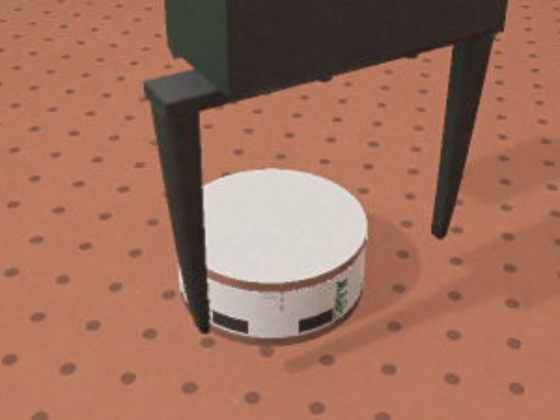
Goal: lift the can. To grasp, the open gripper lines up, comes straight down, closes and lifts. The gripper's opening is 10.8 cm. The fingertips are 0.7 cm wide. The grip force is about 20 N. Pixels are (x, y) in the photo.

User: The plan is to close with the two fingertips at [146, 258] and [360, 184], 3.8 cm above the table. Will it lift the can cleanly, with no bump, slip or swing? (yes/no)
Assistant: no
